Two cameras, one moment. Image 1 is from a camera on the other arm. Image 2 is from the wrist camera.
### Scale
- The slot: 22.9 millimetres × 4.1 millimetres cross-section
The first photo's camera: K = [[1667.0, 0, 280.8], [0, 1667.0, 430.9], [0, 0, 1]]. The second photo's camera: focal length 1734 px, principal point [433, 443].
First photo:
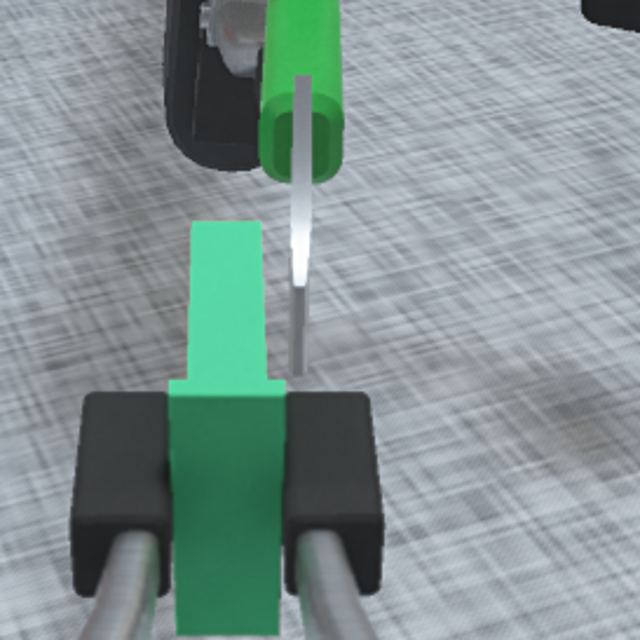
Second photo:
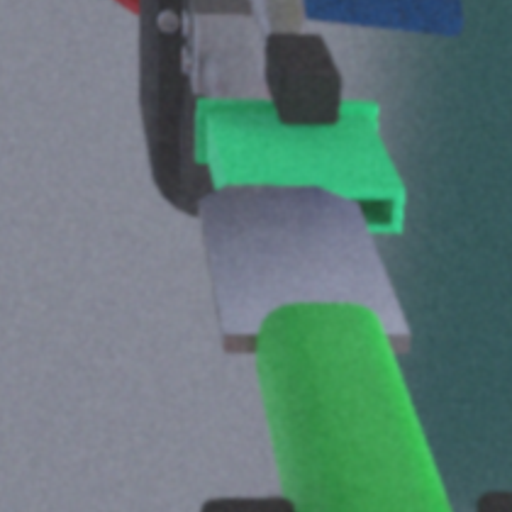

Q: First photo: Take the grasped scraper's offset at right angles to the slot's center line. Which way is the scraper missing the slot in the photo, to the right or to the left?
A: It's missing it to the right.

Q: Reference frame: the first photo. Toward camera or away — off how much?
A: 9 mm away from the camera.

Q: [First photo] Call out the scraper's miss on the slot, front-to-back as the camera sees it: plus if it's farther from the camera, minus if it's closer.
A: +9 mm

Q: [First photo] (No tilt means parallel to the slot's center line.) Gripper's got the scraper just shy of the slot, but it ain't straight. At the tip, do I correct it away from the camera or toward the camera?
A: Away

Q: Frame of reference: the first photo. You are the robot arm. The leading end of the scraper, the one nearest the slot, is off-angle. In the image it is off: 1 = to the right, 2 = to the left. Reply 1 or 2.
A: 2

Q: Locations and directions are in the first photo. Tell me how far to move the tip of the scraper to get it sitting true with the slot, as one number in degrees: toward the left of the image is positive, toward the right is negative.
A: -2.5°
